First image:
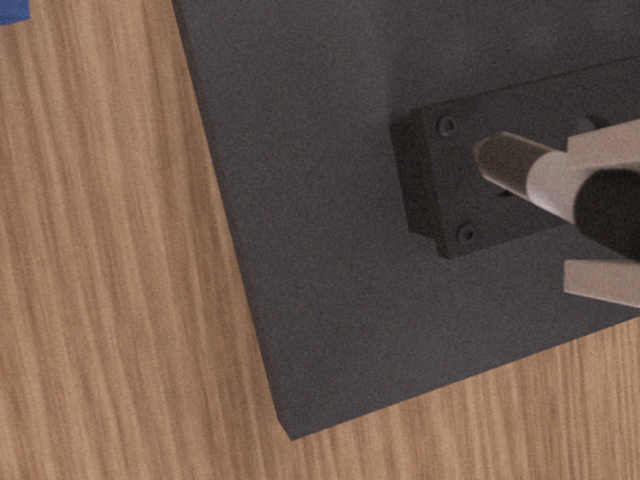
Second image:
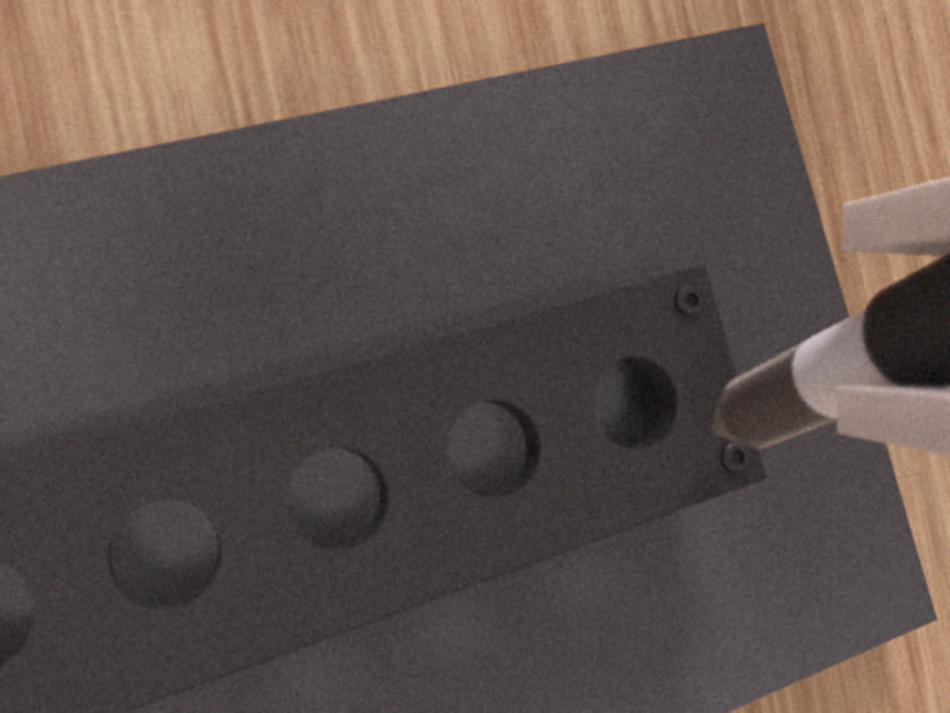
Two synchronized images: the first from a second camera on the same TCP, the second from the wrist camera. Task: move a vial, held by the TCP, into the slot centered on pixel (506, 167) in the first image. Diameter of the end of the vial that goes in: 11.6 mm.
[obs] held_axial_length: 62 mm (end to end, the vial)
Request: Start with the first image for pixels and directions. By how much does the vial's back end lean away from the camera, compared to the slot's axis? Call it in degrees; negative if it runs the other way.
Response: 0
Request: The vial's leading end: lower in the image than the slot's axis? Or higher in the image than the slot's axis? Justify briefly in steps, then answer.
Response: Tip at (478, 147), slot at (506, 167)
Gap along the axis ≈ 6.1 mm
Pushed straight in, it lands at (465, 147)
Its miss has a component of 18.0 px up in the image
Scale that way ≈ 3.99 px/mm
Offset = 18.0 / 3.99 = 4.5 mm
Answer: Higher
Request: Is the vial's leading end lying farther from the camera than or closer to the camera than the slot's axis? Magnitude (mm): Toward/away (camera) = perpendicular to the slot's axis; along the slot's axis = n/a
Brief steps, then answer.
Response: The first image: tip at (478, 147), slot at (506, 167)
The second image: tip at (719, 427), slot at (636, 402)
Let g be the gap along the axis, d the offset away from the first image's camera, and s the offset downward in the first image
s ≈ -4.5 mm
In the first image it looks -6.9 mm out along the axis: 0.54 g + 0.84 d + 0.02 s = -6.9
In the second image it looks 13.1 mm out along the axis: 0.44 g - 0.89 d + 0.07 s = 13.1
Solving: g = 6.1 mm, d = -12.0 mm
Answer: 12.0 mm closer
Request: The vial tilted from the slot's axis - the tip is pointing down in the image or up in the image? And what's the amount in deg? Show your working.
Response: Tip at (478, 147)
50 mm back along its center line: (617, 207)
If it were straight, that would be at (626, 149)
The difference has a component of 58.7 px down in the image
At about 5.75 px/mm, that's 58.7 / 5.75 = 10.2 mm
Its back end leans asin(10.2 / 50) = 12° that way, so its tip points up in the image
Answer: 12° up
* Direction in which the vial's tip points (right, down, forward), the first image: [-0.29, -0.34, 0.90]
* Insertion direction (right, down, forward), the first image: [-0.30, -0.14, 0.94]
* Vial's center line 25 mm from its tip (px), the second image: (807, 386)
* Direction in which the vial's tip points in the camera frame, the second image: [-0.28, 0.28, 0.92]
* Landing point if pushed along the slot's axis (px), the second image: (701, 428)
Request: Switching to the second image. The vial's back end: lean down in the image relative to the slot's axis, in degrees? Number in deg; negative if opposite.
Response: -12
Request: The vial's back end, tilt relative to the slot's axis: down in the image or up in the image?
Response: Up
